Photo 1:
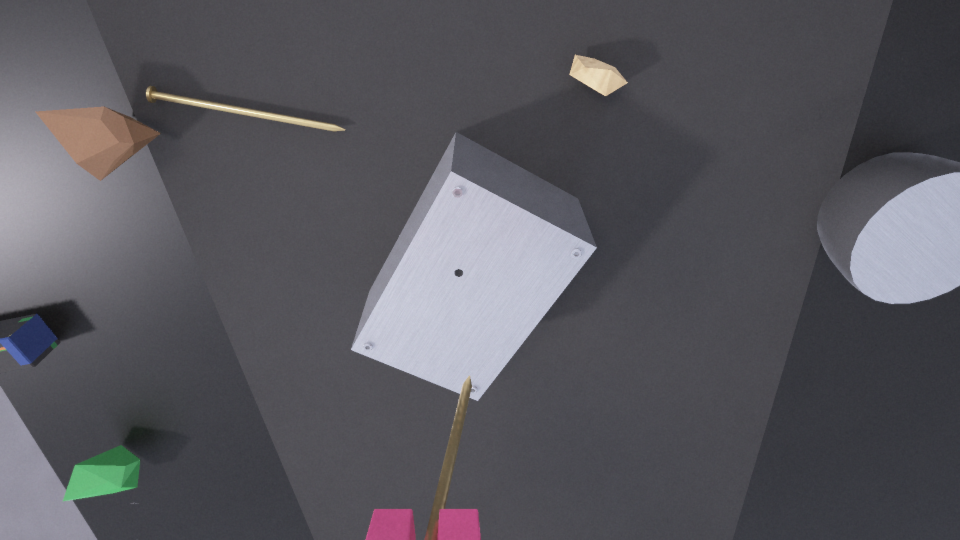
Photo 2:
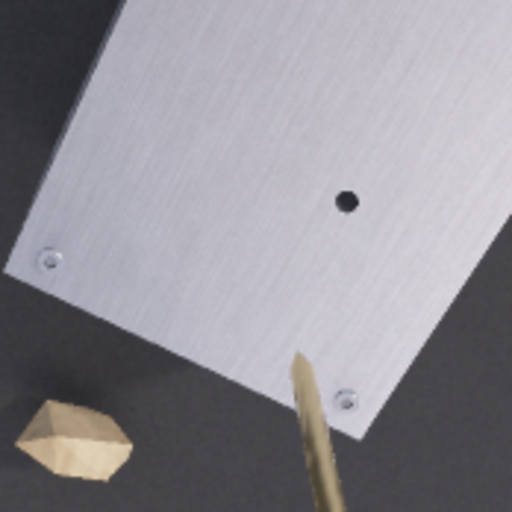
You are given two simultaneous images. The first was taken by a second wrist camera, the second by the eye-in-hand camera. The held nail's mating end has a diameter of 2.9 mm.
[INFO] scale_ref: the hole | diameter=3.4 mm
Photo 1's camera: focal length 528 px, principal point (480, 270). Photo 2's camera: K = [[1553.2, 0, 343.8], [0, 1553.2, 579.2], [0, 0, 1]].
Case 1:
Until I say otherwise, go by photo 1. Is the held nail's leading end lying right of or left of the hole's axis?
right

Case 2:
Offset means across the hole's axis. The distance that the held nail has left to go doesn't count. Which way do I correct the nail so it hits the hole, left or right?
left

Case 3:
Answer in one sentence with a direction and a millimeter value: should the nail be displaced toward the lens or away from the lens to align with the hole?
It should be displaced 4.5 mm toward the lens.

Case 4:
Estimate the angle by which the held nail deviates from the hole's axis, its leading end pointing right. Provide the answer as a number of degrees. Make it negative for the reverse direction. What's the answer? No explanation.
8
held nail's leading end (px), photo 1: (469, 375)
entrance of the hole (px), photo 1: (458, 273)
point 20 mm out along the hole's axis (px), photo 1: (456, 303)
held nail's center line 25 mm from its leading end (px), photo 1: (454, 441)
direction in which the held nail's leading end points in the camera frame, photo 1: [0.14, -0.52, 0.84]
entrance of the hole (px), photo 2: (346, 201)
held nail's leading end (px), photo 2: (297, 352)
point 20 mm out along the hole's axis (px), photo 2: (344, 265)
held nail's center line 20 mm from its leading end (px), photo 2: (317, 446)
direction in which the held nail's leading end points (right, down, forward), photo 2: [-0.13, -0.62, 0.78]
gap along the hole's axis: 51.1 mm
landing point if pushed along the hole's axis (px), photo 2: (312, 170)
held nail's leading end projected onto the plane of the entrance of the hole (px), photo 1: (471, 283)
